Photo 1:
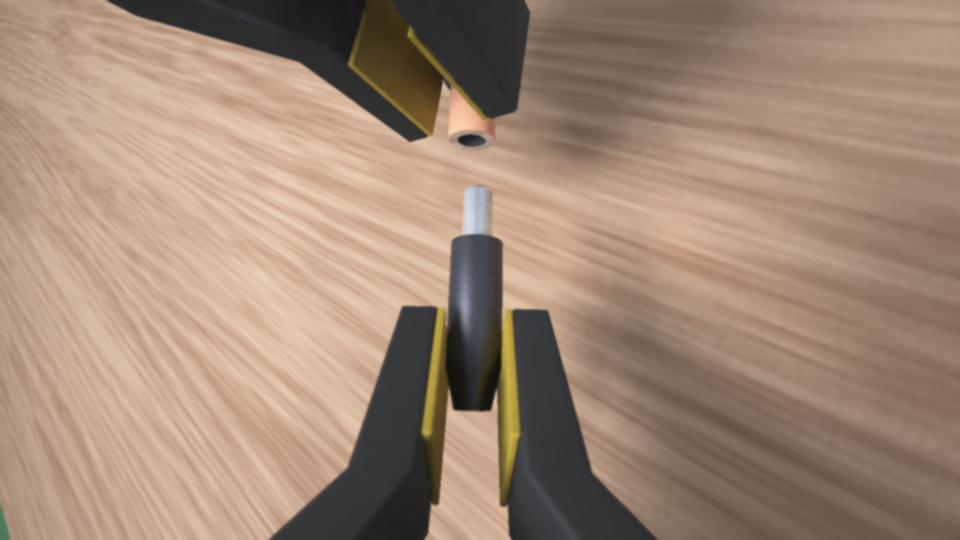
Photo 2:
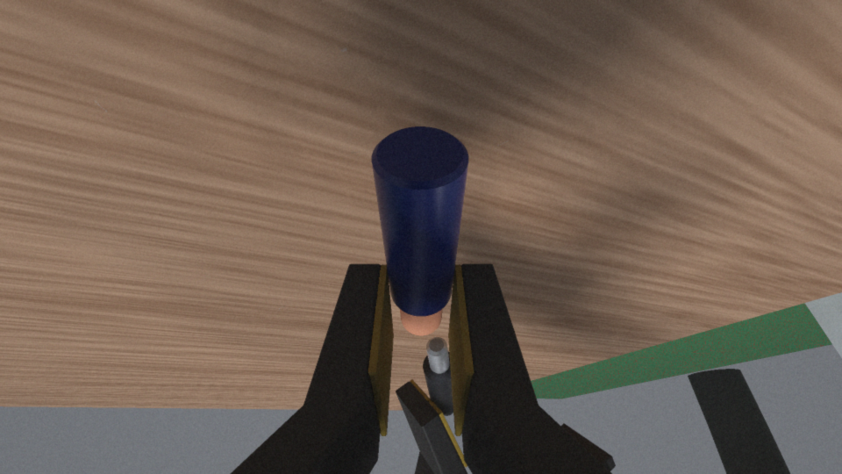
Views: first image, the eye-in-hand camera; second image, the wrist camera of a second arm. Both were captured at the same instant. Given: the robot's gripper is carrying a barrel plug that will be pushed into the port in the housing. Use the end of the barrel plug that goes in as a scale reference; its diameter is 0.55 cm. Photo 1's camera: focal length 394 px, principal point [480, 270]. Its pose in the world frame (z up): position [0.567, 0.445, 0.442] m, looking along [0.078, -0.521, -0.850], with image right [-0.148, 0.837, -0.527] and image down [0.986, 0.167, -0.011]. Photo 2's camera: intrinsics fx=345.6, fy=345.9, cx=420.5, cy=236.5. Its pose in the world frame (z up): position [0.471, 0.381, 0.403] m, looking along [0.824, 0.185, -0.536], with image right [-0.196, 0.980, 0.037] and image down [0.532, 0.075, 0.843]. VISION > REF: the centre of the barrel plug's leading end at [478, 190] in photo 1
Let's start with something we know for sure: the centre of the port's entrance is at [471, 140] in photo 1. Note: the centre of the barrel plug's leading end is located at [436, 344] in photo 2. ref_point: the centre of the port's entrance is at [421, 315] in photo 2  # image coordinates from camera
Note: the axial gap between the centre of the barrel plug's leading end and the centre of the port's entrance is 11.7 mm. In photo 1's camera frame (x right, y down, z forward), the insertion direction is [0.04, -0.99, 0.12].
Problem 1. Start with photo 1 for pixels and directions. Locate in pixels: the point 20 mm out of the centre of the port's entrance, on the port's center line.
[467, 236]

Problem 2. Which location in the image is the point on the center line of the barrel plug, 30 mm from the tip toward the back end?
[474, 349]

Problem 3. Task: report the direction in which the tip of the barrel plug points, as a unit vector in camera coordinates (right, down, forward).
[0.02, -0.95, 0.30]

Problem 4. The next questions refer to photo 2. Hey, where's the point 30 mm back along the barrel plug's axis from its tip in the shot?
[444, 393]

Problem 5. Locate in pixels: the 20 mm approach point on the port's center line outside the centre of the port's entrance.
[421, 348]

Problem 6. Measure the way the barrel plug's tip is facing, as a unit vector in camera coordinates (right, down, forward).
[-0.12, -0.73, -0.68]

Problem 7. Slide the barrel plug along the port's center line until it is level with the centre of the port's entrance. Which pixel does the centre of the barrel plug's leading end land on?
[438, 325]

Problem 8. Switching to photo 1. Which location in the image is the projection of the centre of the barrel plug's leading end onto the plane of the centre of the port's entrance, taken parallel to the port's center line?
[481, 131]

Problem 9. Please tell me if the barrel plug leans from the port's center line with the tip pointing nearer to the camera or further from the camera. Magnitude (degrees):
further, 10 degrees

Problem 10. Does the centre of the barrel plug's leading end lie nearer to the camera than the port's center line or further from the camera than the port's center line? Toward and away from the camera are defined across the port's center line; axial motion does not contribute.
nearer

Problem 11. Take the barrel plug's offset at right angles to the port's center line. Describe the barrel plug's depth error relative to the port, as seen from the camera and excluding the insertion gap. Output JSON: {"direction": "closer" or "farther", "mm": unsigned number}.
{"direction": "closer", "mm": 4.1}

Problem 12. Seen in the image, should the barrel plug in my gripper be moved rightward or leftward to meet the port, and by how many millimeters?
Leftward, 1.8 mm

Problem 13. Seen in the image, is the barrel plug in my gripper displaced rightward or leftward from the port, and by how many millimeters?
Rightward, 1.8 mm

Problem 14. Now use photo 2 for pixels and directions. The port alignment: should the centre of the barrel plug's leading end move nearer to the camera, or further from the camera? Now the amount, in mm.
further, 2.1 mm

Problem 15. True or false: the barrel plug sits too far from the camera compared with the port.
False
